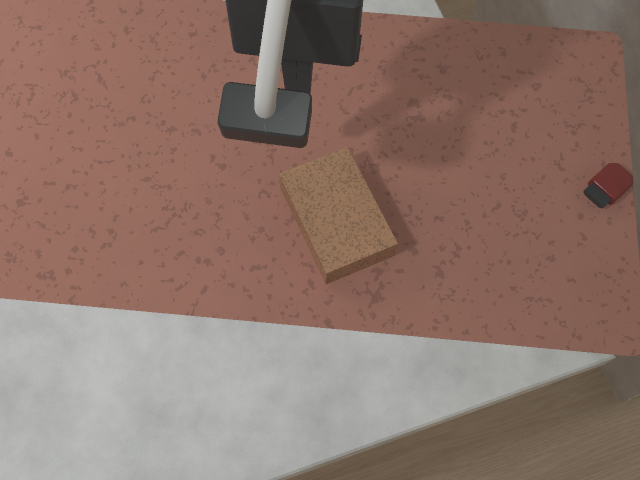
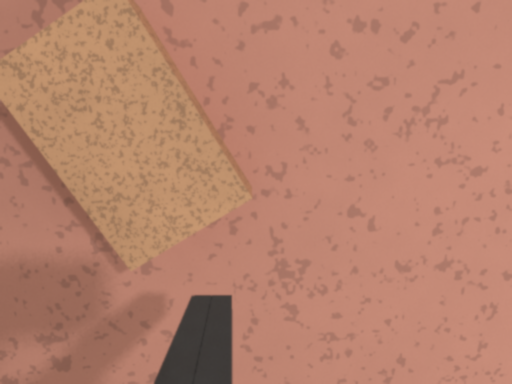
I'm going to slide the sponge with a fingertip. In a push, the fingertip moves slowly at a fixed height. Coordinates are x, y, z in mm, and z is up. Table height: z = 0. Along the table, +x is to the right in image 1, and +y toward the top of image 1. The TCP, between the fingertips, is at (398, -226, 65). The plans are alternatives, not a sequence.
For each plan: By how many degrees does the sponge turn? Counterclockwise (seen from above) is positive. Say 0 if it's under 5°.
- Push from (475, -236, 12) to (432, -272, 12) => 16
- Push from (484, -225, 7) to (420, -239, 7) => 23
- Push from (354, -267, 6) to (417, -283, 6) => -18
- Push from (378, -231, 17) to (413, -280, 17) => 9
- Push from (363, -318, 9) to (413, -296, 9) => 0
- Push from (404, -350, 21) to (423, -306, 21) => 15
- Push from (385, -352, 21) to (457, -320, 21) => 37
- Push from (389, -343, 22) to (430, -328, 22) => 18
